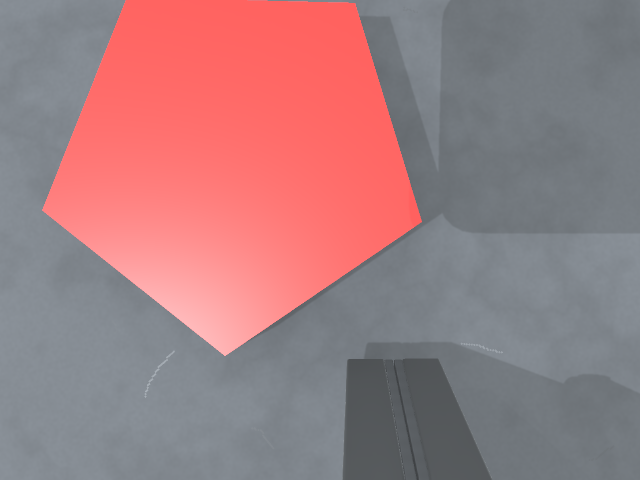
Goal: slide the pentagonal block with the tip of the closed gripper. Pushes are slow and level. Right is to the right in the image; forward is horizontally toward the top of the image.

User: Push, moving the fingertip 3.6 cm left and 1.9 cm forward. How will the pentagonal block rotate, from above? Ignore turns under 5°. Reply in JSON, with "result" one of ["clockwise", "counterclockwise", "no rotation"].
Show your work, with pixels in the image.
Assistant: The push goes from (392, 386) to (164, 261).
In the image, it goes mostly left.
The center of mass is at (240, 164).
The push's line passes below the center of mass.
Pushing left, below the center of mass, turns it clockwise.
Answer: {"result": "clockwise"}

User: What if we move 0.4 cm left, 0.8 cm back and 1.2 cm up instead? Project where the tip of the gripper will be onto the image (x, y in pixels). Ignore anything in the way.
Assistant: (368, 457)

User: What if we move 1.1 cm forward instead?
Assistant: (391, 316)

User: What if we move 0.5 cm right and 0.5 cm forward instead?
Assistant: (426, 355)
